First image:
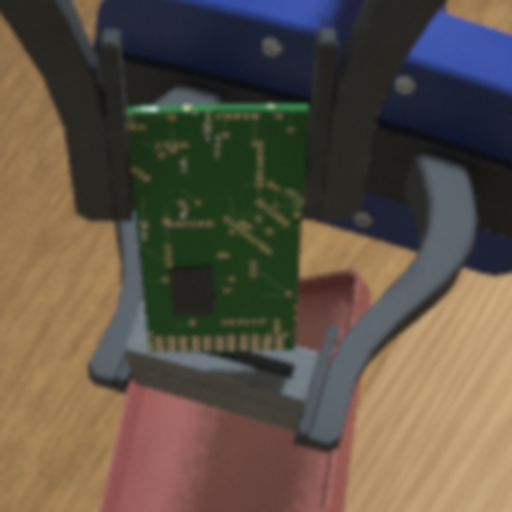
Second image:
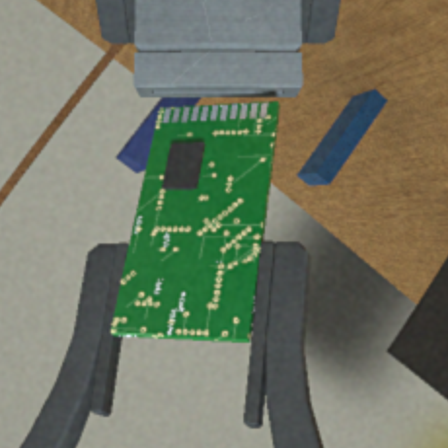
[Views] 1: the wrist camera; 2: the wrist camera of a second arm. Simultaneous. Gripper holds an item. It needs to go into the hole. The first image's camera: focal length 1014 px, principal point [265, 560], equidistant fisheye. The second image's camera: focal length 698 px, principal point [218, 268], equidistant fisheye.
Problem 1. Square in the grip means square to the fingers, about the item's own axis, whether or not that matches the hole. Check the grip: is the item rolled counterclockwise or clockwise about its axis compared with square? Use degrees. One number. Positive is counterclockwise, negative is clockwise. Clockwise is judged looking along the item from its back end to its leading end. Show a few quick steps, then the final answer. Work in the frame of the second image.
Across its leading end, its midline runs from [161, 109] to [279, 103]
Square in the fingers, that would run from [161, 110] to [279, 103]
So it's rolled about 0°
=> 0
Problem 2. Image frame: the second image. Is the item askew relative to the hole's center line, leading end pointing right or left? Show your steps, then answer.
Leading end at [218, 106]
30 mm back along its center line: [195, 240]
If it were straight, that would be at [218, 257]
The difference has a component of 22.7 px left
At about 5.34 px/mm, that's 22.7 / 5.34 = 4.3 mm
Its back end leans asin(4.3 / 30) = 8° that way, so its leading end points right
=> Right
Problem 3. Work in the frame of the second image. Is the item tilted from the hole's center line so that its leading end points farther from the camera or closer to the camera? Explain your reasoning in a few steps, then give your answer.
If it were straight, the item would be seen about 78° from end-on
It's seen about 53° from end-on
Its back end leans 78 - 53 = 25° closer to the camera, so its leading end points farther from the camera
=> Farther
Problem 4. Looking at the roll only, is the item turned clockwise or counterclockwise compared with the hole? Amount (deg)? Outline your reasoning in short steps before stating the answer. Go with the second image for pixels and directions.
Across its leading end, its midline runs from [161, 109] to [279, 103]
Matched to the hole, that would run from [157, 98] to [280, 114]
So it's rolled about 18° counterclockwise
=> Counterclockwise, 18 deg
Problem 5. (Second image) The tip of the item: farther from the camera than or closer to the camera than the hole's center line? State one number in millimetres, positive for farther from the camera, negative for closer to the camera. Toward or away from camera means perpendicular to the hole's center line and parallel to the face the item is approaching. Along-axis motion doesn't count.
0.5
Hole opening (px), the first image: [222, 350]
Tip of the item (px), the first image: [221, 348]
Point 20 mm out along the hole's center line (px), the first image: [221, 312]
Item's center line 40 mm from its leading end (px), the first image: [218, 157]
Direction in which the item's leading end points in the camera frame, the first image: [-0.02, 0.52, 0.85]
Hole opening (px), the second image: [218, 92]
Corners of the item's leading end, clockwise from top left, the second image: [159, 107], [278, 100], [280, 105], [162, 112]
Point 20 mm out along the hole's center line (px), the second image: [218, 191]
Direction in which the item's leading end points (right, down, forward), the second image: [0.14, -0.91, 0.40]
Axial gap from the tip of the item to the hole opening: 2.8 mm
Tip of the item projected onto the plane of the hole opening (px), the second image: [218, 92]
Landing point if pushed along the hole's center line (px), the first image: [221, 353]
